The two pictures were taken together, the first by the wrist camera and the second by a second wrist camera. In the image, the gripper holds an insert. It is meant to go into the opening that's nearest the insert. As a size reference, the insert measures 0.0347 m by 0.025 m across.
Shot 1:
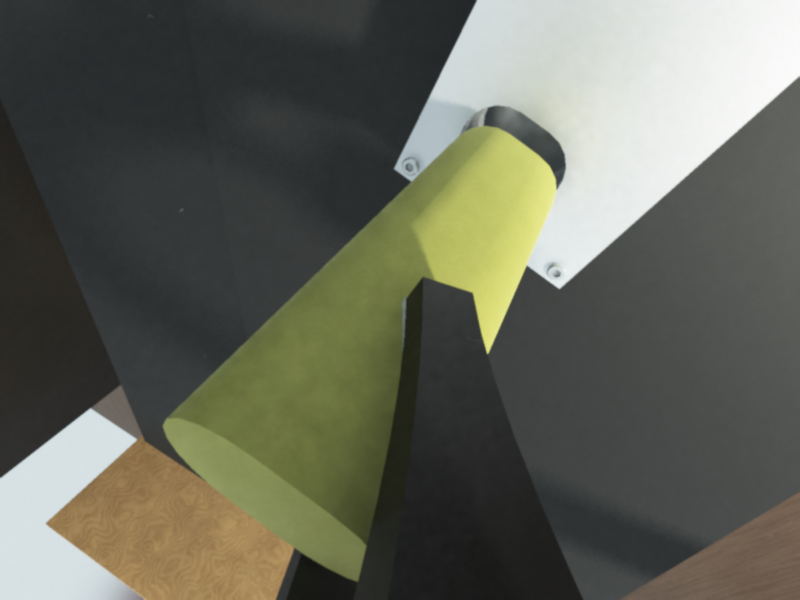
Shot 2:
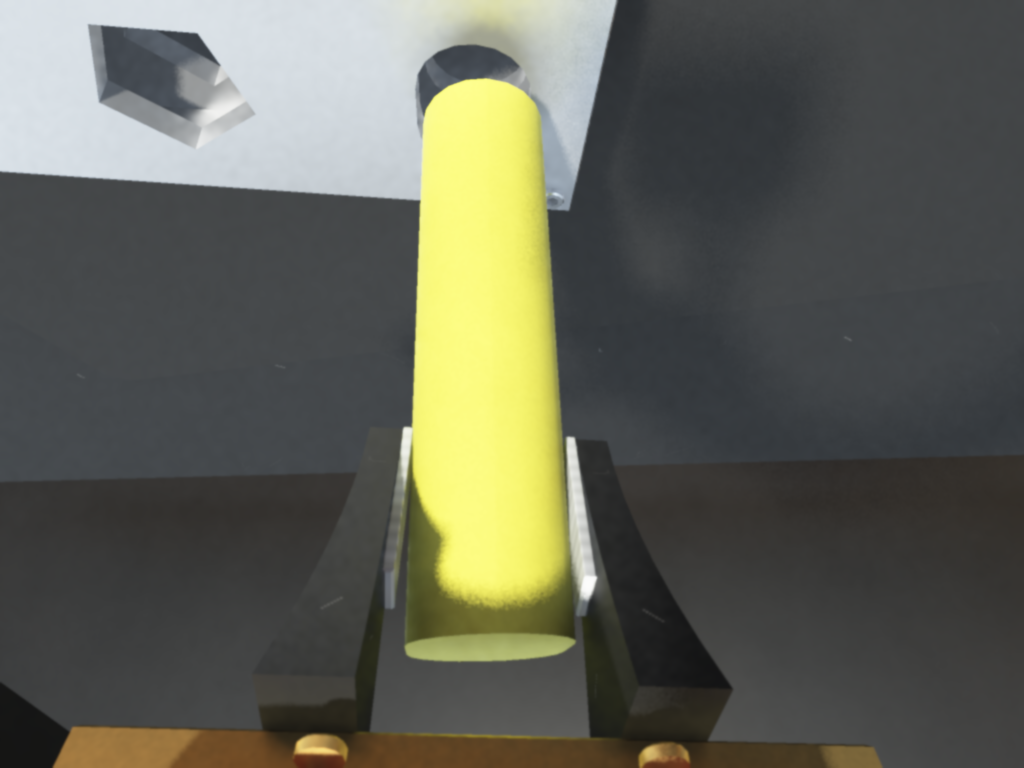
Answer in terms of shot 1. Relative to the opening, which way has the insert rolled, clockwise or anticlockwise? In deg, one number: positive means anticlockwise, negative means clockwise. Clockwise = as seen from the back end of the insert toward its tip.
-1.4
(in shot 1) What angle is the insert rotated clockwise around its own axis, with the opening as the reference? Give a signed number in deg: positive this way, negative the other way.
+1.4
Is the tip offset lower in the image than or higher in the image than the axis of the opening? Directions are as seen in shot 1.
lower
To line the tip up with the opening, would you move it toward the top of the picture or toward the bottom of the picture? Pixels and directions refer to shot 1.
up
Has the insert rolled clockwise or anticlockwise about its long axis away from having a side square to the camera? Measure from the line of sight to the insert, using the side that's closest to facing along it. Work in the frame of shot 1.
clockwise
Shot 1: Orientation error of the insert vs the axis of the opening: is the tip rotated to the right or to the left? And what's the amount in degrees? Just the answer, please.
0.6° right
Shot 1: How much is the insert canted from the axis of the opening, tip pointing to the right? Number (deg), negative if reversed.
+0.6
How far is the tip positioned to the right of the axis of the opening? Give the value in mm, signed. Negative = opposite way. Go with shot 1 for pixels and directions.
0
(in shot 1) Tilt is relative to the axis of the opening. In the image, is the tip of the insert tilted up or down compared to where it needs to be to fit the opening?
up
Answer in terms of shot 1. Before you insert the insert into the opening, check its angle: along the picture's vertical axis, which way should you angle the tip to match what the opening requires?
Down
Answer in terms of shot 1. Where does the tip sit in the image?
(498, 179)
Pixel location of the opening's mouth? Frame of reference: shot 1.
(509, 158)
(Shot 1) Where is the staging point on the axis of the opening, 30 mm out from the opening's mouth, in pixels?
(481, 195)
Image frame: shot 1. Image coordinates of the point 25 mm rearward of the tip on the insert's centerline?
(471, 219)
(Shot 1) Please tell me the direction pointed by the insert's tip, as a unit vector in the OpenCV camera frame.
[0.44, -0.60, 0.67]
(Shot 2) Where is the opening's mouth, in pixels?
(472, 111)
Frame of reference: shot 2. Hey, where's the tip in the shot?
(481, 145)
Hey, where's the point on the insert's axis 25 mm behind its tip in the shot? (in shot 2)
(482, 236)
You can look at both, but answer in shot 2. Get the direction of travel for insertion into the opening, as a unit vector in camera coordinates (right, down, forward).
[0.02, -0.90, 0.44]
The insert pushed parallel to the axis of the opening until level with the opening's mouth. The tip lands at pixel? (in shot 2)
(483, 108)
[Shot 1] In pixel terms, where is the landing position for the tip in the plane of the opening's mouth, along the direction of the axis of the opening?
(507, 167)
